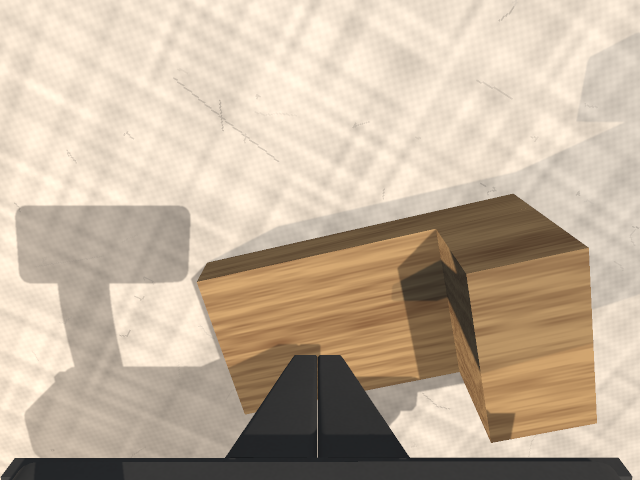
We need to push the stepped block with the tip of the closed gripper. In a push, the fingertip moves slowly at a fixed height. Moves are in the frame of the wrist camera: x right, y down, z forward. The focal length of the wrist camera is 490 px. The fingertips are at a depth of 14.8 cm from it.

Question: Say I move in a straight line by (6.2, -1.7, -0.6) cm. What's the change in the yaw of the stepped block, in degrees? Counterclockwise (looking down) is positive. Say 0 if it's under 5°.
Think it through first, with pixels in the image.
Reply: The push goes from (317, 361) to (530, 309).
In the image, it goes mostly right.
The center of mass is at (420, 312). Projected to the push's height, it's at (430, 338).
The push's line passes through the center of mass.
Pushing right, through the center of mass, slides it with almost no turn.
Answer: 0
